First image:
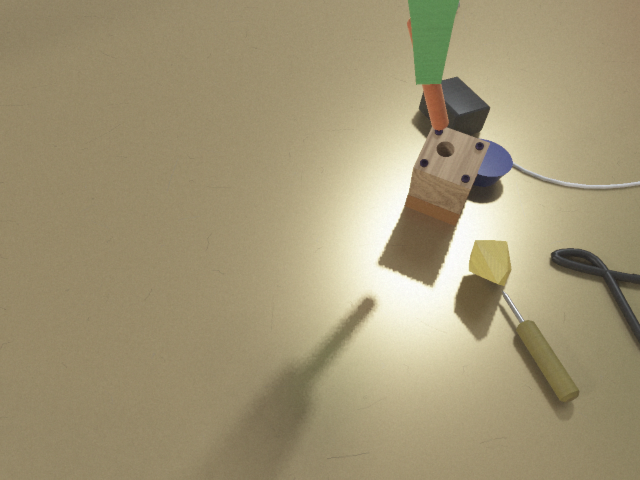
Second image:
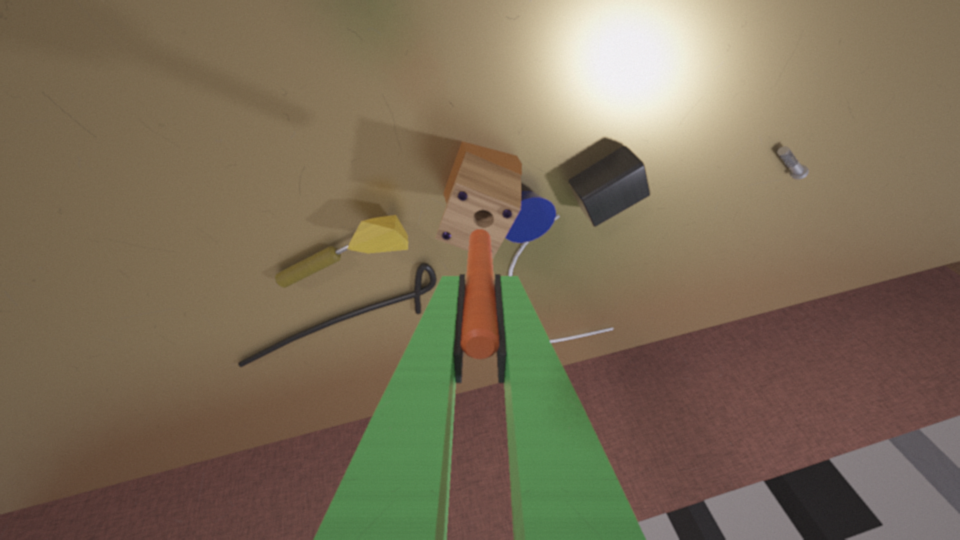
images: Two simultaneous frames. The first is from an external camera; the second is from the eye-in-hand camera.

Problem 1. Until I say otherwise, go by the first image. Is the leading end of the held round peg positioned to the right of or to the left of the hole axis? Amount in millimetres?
Left, 7 mm

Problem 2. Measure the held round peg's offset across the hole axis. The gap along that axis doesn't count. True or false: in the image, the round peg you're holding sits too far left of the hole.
True

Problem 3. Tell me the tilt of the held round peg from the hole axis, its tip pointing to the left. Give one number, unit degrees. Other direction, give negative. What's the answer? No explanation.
-16

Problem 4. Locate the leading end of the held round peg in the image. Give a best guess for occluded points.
(440, 124)

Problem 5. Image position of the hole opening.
(445, 149)

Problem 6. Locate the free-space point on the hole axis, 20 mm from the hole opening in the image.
(450, 133)

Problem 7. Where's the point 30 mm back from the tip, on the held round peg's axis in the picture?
(433, 92)

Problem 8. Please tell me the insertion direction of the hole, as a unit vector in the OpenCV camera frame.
[0.07, 0.35, 0.93]

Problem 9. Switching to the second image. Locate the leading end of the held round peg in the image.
(479, 238)

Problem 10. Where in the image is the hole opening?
(483, 218)

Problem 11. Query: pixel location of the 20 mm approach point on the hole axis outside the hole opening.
(479, 239)

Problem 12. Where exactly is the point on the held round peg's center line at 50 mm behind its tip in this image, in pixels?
(479, 287)

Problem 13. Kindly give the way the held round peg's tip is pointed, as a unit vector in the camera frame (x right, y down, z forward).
[0.00, -0.43, 0.90]

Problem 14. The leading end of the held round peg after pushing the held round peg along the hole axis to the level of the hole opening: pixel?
(485, 208)

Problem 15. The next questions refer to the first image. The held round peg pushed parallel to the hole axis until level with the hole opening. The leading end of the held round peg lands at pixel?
(434, 147)

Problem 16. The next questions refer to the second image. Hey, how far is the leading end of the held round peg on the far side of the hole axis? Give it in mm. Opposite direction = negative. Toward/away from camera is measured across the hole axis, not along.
-7
